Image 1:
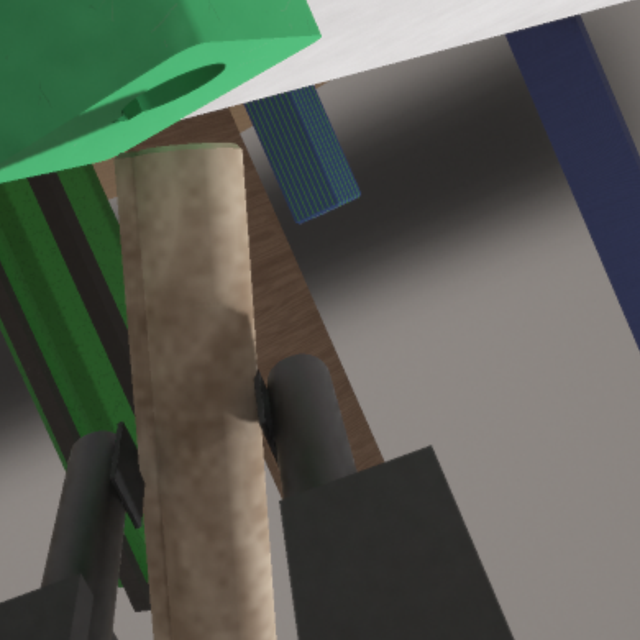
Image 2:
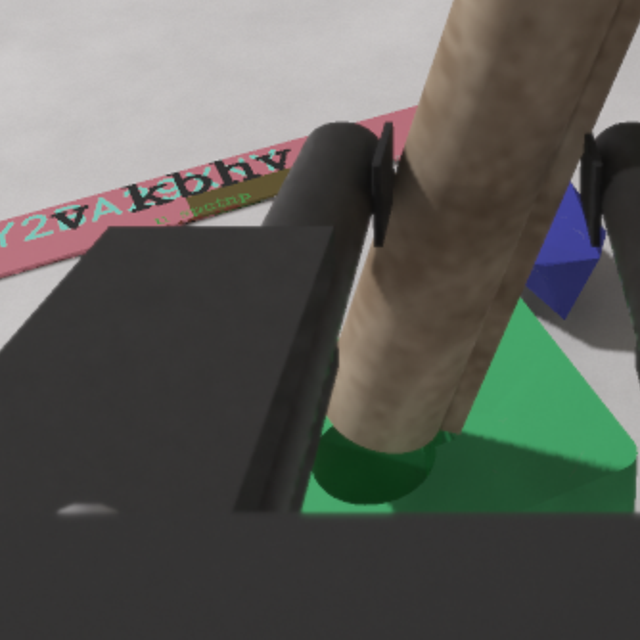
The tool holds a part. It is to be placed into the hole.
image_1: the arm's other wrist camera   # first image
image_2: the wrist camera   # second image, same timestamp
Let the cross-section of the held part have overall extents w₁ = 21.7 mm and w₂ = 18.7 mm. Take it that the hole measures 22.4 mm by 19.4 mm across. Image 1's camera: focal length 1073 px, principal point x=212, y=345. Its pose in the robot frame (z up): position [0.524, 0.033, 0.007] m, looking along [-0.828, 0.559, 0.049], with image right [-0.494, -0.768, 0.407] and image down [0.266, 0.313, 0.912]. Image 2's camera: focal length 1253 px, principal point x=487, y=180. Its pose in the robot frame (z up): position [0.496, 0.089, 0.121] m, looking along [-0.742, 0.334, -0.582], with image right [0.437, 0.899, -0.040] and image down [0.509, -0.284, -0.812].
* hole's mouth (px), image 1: x=173, y=89
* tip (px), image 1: x=187, y=148
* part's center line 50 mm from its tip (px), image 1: x=208, y=436
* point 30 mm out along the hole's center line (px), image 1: x=245, y=251
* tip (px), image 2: x=380, y=409
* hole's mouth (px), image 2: x=373, y=455
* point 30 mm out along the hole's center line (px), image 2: x=353, y=311
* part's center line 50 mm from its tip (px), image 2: x=480, y=146
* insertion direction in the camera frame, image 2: [0.04, 0.81, 0.58]
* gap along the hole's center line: 9.8 mm
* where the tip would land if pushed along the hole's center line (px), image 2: x=386, y=453
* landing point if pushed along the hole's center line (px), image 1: x=163, y=94

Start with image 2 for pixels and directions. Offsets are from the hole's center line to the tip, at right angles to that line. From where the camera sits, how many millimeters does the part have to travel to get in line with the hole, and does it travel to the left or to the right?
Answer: 2.0 mm, to the left

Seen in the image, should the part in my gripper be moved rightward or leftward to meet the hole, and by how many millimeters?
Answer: Leftward, 2.0 mm

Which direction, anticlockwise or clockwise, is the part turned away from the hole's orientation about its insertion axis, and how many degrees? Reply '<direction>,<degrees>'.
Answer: clockwise,26.0

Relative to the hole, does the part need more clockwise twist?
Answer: No.

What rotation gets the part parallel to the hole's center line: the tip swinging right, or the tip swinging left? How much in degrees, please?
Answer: right, 19.8°

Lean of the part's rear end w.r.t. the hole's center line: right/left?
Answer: right

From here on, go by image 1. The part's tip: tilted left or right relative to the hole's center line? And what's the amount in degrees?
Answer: right, 19.9°

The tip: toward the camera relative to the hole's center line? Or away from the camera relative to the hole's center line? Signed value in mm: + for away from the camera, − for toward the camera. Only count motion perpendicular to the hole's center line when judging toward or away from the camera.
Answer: 0.5

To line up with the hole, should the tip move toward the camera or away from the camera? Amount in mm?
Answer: toward, 0.5 mm
